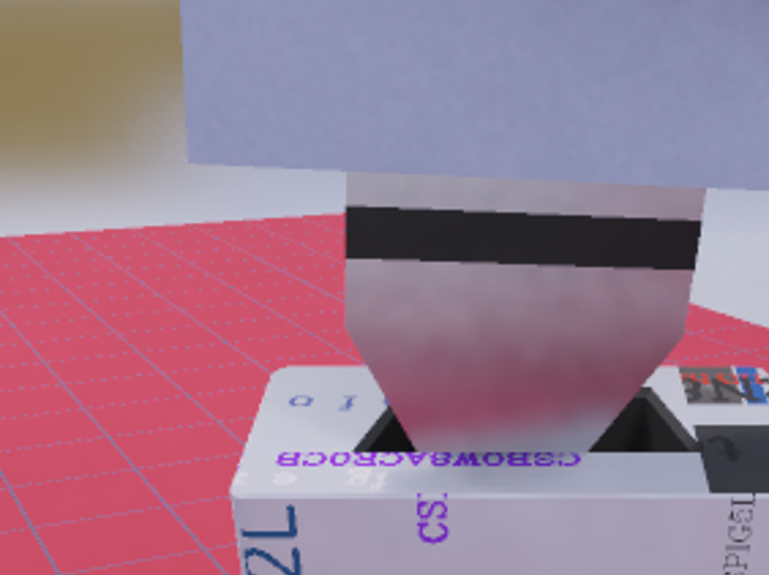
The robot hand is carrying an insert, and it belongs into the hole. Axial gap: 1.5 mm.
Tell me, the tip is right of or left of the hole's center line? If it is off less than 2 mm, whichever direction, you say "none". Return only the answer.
Left

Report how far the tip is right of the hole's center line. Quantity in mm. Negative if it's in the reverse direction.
-2.6

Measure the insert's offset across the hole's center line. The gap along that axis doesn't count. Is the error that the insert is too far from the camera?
No

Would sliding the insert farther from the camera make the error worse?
No

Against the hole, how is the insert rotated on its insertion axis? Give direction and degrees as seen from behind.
Anticlockwise 9.2°

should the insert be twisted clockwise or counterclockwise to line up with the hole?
clockwise

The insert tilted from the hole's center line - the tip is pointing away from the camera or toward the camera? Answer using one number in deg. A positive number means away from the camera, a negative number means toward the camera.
-3.7

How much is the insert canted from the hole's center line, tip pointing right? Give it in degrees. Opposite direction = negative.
-4.6

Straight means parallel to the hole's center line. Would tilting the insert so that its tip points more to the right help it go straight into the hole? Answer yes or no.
yes

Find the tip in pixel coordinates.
[497, 439]

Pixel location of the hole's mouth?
[527, 418]

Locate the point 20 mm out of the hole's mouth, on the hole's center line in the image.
[529, 193]

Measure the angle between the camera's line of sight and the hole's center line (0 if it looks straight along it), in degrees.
64.5°

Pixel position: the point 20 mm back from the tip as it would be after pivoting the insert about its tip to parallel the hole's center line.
[495, 201]

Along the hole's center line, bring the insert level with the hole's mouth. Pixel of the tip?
[497, 455]

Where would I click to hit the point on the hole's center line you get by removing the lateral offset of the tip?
[527, 402]
